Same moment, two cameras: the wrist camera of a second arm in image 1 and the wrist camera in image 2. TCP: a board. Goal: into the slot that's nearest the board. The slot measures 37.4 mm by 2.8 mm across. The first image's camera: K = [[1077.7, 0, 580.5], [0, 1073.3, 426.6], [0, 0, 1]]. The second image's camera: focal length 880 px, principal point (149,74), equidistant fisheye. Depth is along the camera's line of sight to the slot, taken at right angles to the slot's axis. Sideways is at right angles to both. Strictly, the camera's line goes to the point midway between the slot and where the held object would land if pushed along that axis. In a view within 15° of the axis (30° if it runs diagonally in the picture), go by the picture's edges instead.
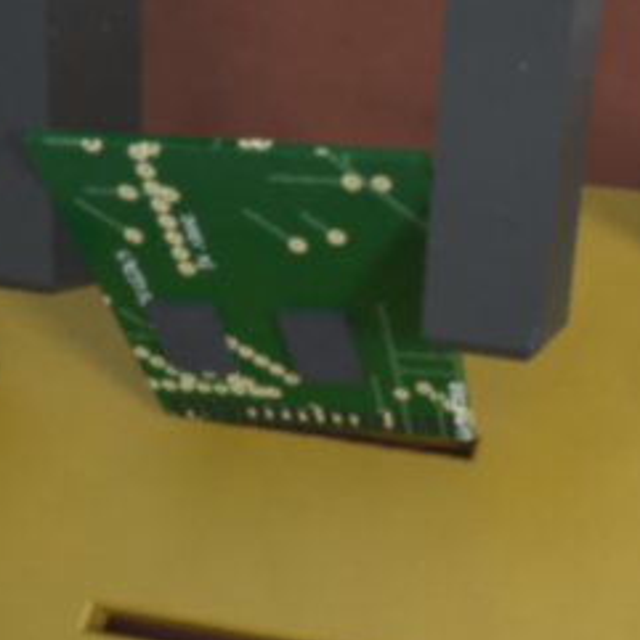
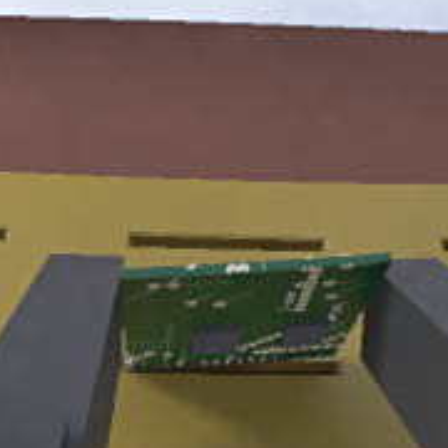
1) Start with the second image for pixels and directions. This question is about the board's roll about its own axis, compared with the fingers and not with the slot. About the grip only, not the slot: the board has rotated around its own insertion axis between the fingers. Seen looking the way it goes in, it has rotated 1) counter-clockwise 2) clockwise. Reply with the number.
1

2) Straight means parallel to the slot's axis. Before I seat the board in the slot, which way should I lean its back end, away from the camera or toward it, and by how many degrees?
Away from the camera, by 11 degrees.

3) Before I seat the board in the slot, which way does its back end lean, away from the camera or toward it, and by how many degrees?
Toward the camera, by 11 degrees.

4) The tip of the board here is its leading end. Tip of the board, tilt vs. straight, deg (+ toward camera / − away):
-11°

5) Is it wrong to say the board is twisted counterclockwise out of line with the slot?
No

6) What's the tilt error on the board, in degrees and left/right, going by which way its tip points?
2° left

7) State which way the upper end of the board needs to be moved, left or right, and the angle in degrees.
Left, 2 degrees
